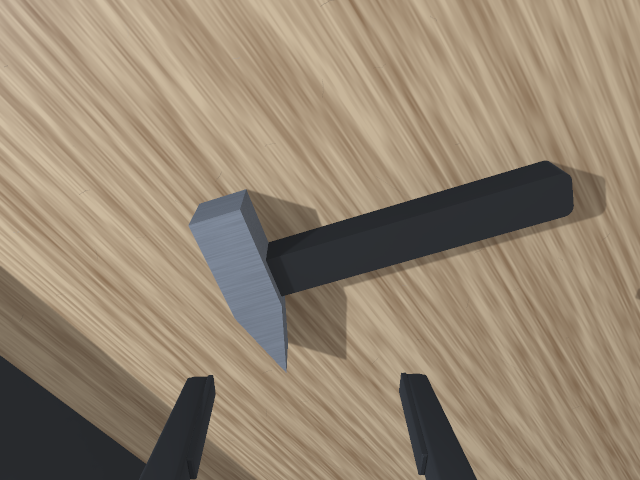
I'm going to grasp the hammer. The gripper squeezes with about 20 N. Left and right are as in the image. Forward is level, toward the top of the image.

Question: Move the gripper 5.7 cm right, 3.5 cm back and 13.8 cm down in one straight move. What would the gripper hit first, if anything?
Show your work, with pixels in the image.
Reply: Path of the gripper's tip: (307, 382) to (409, 248)
Height above the table: 15.4 cm to 1.6 cm
After 14.9 cm, a finger hits the hammer at (363, 246).
Answer: The hammer

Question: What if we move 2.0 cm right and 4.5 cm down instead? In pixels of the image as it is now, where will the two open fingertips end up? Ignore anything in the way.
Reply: (293, 288) and (433, 287)

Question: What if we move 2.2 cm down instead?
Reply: (227, 330) and (386, 328)

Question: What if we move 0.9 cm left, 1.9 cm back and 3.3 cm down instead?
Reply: (212, 355) and (353, 354)
